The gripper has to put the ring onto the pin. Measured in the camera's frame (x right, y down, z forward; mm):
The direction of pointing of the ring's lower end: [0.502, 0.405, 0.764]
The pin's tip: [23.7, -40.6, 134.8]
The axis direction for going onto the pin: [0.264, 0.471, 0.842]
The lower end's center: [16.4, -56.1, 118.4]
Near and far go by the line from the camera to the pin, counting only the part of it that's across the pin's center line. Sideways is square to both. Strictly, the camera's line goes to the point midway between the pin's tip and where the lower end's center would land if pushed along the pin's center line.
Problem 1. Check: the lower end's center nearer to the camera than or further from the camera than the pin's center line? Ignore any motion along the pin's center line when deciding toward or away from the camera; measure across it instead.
Further
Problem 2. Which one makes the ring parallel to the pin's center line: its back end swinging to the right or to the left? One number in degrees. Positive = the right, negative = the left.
15
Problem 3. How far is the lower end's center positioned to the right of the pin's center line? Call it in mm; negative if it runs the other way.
-1.1
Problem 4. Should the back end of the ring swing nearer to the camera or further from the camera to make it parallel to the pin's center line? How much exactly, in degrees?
1° further
